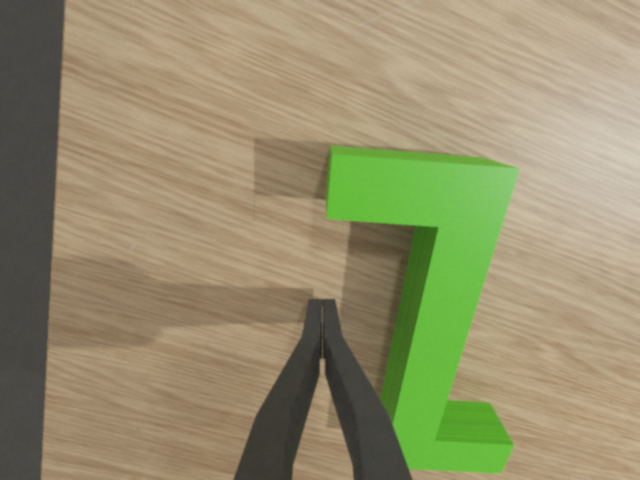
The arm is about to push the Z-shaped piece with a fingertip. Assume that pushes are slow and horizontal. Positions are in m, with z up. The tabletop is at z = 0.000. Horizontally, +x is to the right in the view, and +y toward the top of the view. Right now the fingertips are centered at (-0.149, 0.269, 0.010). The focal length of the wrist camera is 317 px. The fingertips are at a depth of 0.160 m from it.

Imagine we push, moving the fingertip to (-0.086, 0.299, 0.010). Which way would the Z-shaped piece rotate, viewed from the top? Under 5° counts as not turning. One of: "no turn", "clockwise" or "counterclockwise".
clockwise
